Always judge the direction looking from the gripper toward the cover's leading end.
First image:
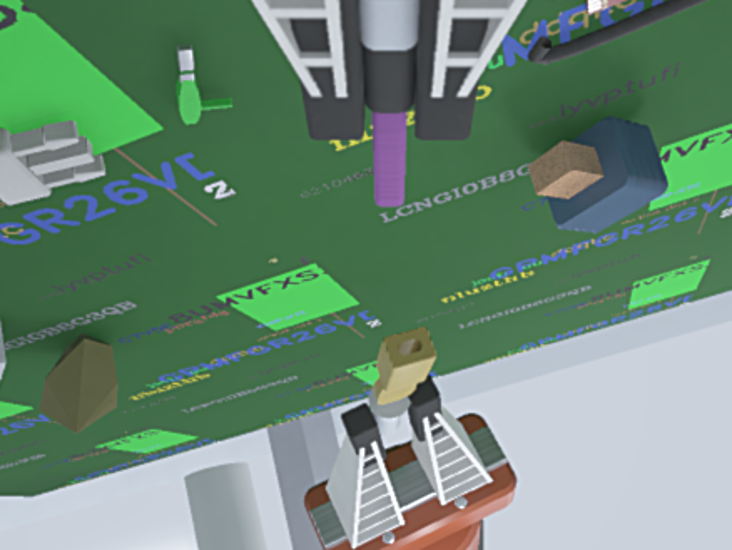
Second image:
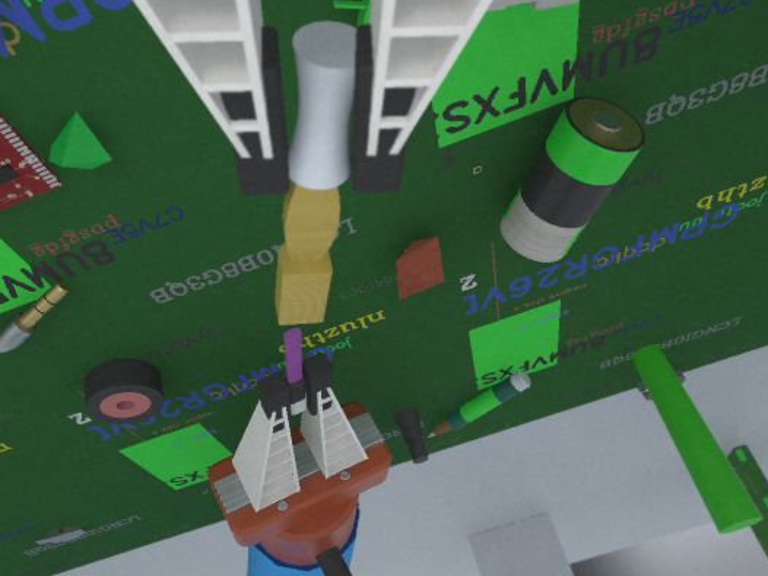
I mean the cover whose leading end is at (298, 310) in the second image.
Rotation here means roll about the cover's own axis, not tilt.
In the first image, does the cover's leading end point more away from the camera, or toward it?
Toward
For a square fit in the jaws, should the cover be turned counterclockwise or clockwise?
Clockwise
